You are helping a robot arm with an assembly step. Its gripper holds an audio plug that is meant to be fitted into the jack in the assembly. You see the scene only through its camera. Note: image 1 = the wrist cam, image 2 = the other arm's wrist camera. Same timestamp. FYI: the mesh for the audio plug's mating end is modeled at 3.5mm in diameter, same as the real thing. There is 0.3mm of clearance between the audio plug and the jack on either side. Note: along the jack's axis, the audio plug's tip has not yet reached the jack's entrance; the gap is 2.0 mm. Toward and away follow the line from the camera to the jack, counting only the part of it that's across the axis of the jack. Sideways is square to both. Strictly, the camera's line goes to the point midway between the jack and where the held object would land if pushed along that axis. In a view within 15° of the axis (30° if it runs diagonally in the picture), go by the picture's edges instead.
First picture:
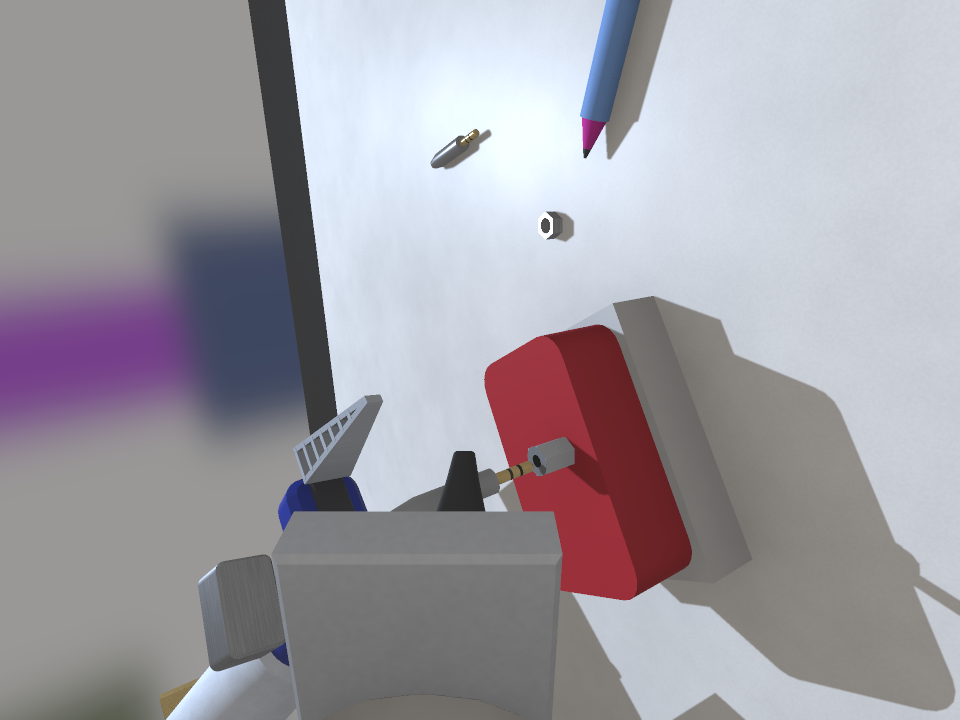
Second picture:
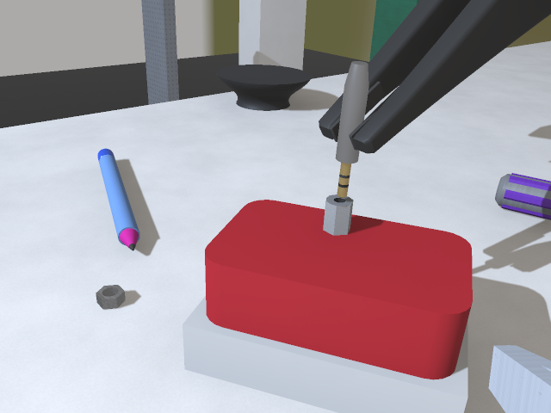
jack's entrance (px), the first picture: (536, 461)
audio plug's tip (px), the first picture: (531, 465)
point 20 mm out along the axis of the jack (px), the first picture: (482, 480)
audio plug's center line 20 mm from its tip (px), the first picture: (475, 487)
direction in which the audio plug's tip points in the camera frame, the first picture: [0.85, -0.22, 0.47]
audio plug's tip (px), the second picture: (341, 196)
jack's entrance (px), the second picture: (339, 200)
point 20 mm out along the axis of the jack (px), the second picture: (345, 145)
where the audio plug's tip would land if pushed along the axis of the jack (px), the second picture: (341, 201)
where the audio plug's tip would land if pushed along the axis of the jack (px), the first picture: (536, 463)
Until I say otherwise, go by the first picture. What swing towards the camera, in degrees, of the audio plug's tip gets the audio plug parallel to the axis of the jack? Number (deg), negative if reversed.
-2.4
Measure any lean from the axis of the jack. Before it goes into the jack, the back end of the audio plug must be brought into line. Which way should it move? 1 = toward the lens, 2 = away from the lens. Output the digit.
1
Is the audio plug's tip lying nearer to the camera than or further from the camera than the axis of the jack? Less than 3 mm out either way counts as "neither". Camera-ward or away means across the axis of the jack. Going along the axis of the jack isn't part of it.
neither
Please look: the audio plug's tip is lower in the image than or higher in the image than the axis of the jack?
lower
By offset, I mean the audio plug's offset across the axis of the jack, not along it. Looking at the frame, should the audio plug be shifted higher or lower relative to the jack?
Higher
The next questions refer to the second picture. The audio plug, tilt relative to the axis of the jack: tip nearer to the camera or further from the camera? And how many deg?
2.6 degrees further
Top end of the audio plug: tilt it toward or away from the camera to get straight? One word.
away
